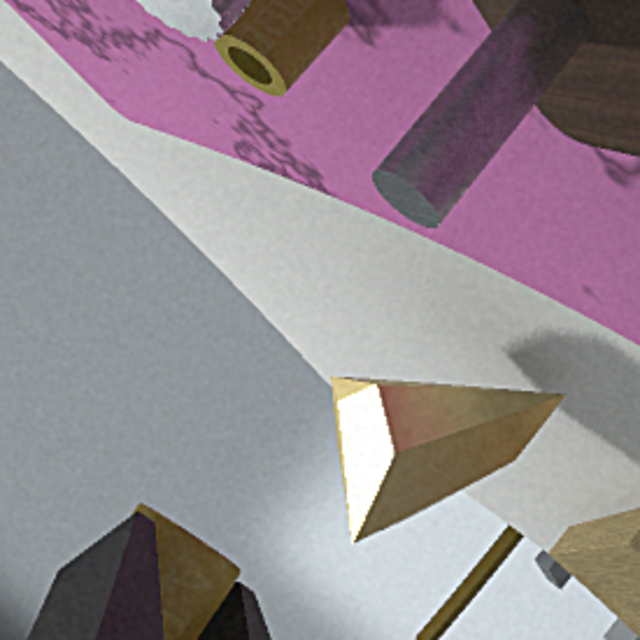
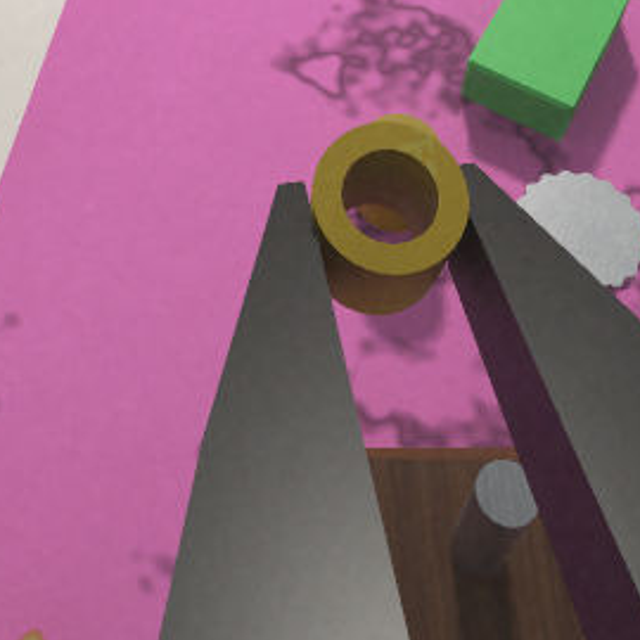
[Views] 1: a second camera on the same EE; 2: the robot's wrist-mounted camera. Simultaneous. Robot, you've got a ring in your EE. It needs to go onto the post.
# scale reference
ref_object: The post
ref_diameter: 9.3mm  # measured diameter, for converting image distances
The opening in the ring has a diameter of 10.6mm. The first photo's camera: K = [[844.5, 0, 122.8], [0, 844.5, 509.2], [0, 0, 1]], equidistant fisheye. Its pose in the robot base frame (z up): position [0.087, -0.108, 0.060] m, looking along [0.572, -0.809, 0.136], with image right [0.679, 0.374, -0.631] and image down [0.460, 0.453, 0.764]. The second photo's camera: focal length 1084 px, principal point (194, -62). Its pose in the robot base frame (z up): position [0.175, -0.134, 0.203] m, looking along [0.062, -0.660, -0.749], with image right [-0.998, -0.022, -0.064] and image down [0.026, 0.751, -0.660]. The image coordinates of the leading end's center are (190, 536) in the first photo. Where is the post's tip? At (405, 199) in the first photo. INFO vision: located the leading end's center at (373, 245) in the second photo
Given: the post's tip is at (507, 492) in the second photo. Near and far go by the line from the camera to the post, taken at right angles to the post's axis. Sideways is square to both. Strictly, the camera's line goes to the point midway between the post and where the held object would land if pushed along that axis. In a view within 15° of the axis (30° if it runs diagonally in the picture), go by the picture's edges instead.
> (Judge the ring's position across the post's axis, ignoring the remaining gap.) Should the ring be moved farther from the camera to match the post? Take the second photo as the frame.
No

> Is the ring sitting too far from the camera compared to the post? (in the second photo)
Yes
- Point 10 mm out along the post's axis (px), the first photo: (351, 265)
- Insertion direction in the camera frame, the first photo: [0.63, -0.76, -0.14]

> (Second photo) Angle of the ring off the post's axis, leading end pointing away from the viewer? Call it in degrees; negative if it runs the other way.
10

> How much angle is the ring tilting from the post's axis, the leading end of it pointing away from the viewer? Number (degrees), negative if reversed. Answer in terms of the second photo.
10
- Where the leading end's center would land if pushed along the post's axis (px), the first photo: (401, 280)
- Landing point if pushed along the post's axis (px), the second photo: (355, 376)

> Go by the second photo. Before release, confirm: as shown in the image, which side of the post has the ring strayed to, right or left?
Left

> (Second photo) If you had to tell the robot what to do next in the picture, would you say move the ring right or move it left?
I'd say move it right.
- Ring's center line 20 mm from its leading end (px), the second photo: (388, 198)
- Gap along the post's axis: 47 mm
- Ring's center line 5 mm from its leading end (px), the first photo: (170, 566)

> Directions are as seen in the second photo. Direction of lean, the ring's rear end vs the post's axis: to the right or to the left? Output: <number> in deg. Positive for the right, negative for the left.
5
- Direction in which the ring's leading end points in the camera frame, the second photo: [0.05, 0.51, 0.86]

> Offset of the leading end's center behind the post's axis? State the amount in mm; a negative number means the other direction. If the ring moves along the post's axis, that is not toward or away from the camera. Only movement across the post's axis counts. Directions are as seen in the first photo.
26

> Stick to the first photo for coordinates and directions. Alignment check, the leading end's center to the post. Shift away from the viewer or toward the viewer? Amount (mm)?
Toward, 26 mm
